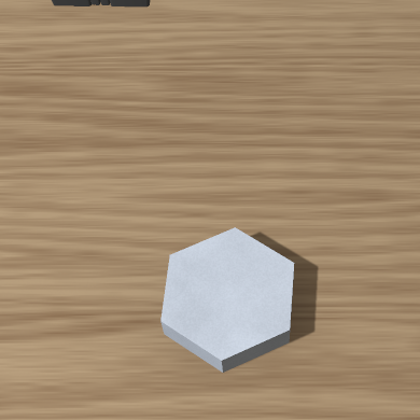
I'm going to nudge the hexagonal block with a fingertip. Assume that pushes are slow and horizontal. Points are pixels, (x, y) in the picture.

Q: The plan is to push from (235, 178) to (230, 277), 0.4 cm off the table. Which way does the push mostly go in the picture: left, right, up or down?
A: down

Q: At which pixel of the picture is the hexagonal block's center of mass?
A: (229, 298)

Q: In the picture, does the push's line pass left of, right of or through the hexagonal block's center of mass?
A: Through it

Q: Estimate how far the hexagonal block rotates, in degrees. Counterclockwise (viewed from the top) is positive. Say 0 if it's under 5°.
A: 0
